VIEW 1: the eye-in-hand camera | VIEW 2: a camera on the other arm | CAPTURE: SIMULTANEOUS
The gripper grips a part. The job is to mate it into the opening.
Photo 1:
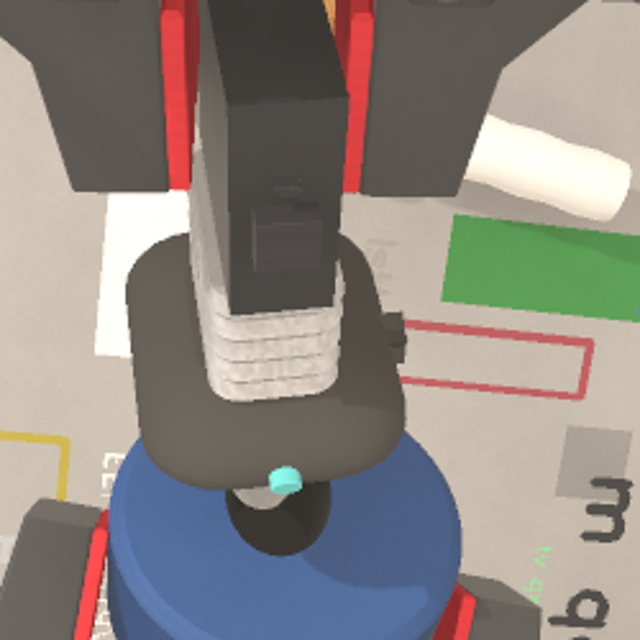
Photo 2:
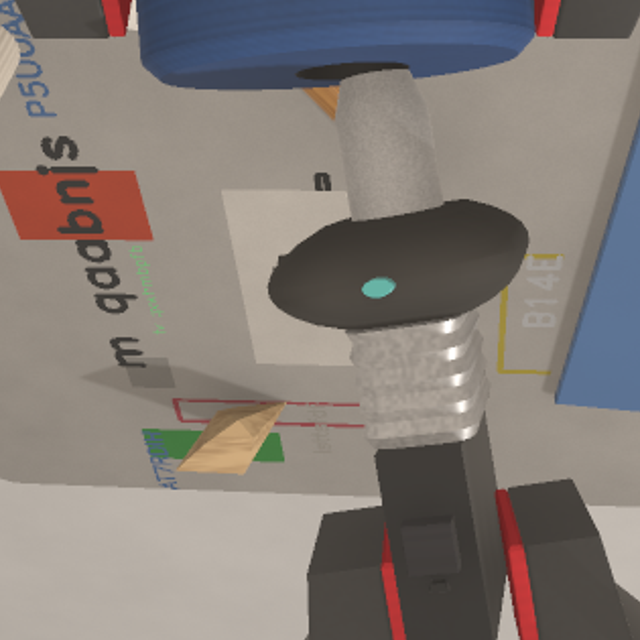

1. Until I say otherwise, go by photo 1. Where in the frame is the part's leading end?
(258, 469)

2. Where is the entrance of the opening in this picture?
(278, 491)

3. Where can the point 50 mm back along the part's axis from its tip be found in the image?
(263, 176)

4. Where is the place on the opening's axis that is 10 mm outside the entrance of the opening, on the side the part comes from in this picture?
(287, 446)

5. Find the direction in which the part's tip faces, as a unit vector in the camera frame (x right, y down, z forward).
[0.00, 0.58, 0.81]

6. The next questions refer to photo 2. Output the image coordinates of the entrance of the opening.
(352, 71)

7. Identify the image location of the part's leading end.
(375, 76)

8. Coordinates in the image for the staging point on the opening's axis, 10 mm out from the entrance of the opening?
(358, 152)

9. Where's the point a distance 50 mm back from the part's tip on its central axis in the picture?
(439, 457)

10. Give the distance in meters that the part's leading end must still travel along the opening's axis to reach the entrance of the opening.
0.0005 m

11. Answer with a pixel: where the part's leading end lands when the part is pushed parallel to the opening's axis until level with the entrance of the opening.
(374, 72)

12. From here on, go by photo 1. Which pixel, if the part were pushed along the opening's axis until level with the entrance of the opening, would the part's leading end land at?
(258, 471)

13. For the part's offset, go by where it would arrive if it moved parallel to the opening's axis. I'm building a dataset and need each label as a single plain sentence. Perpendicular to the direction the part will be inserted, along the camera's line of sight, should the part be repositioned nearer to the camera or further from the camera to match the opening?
It should be repositioned nearer to the camera.

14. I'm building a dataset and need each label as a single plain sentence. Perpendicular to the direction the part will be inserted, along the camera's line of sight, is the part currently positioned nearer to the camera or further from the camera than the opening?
It is positioned further from the camera.

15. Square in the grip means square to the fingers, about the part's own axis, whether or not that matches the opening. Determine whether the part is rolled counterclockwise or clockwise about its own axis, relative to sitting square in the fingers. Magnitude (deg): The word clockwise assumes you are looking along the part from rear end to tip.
Counterclockwise, 8°

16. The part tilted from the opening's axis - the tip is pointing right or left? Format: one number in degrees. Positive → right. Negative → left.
6

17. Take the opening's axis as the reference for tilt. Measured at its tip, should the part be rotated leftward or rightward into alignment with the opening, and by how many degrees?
Leftward, 6°

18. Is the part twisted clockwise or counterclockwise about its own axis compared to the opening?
Counterclockwise

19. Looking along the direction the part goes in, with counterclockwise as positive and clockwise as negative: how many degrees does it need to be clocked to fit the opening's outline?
-8°
